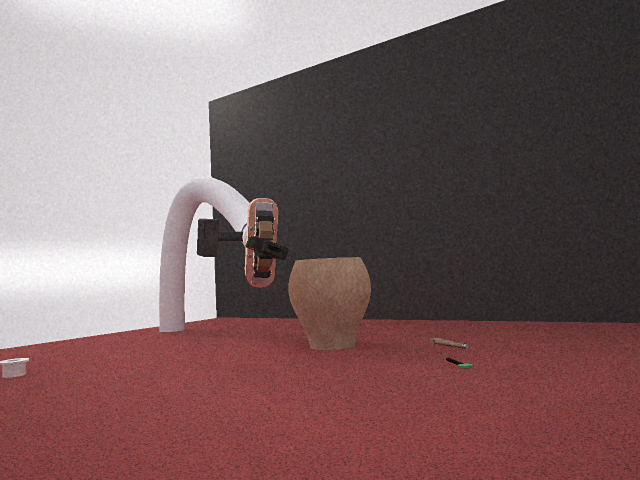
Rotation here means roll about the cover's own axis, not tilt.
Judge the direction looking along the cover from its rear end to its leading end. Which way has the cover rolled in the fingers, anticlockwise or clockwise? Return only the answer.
anticlockwise
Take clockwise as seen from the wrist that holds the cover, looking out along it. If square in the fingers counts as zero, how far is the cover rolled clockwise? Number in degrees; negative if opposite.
-19
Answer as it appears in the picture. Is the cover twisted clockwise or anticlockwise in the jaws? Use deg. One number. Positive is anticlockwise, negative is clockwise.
-19
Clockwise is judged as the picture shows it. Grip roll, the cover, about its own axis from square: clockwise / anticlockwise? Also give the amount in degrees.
19 degrees clockwise
